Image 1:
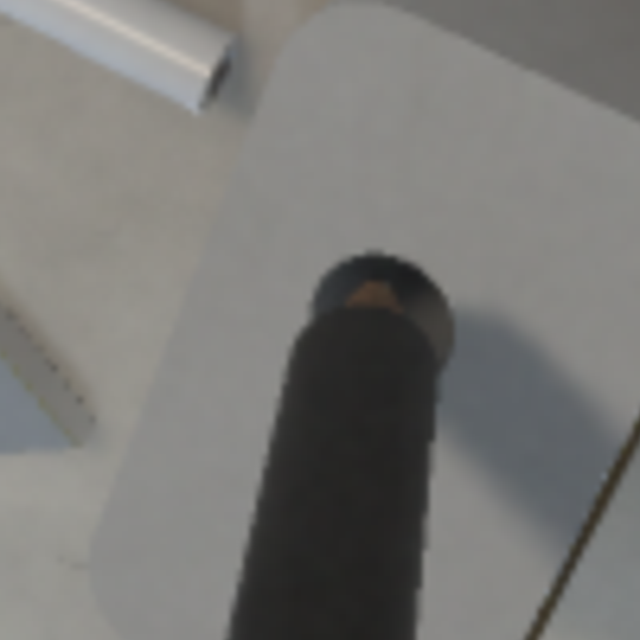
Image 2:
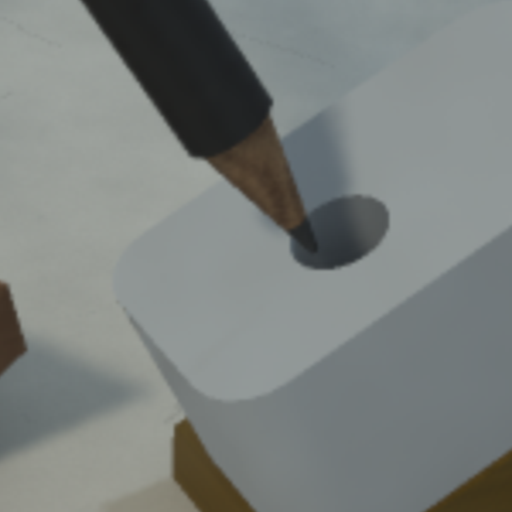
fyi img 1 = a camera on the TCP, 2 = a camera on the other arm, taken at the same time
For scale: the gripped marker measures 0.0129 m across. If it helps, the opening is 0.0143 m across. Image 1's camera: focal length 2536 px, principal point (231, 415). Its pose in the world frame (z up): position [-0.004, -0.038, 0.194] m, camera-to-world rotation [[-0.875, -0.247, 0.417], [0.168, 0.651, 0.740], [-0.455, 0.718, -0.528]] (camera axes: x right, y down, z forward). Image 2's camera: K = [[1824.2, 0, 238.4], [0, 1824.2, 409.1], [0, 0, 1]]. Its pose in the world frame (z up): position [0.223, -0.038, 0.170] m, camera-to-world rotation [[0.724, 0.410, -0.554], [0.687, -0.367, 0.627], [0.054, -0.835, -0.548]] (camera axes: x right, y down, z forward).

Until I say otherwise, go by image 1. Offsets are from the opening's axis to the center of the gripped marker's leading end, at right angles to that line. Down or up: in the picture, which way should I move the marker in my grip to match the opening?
down
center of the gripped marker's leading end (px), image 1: (377, 279)
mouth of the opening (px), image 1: (381, 325)
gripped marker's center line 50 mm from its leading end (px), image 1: (339, 523)
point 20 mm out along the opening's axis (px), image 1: (314, 408)
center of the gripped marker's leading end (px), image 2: (314, 250)
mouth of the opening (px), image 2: (339, 232)
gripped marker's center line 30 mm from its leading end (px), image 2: (195, 75)
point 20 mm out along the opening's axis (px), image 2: (289, 121)
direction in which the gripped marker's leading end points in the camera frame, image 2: [0.52, 0.69, 0.50]
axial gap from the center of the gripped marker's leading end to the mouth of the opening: 1 mm
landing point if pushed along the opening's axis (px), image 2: (317, 257)
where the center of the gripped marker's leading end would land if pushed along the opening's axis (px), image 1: (381, 274)
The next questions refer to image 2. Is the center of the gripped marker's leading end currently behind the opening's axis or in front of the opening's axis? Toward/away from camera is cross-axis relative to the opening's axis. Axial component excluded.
in front
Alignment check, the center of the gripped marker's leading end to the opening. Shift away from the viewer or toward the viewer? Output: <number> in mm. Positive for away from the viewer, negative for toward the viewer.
3
